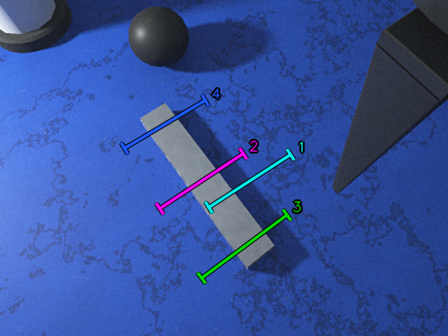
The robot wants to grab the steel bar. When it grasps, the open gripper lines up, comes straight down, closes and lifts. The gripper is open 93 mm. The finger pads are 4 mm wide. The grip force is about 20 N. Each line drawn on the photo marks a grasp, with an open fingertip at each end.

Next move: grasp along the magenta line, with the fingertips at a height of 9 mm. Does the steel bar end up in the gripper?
Yes.
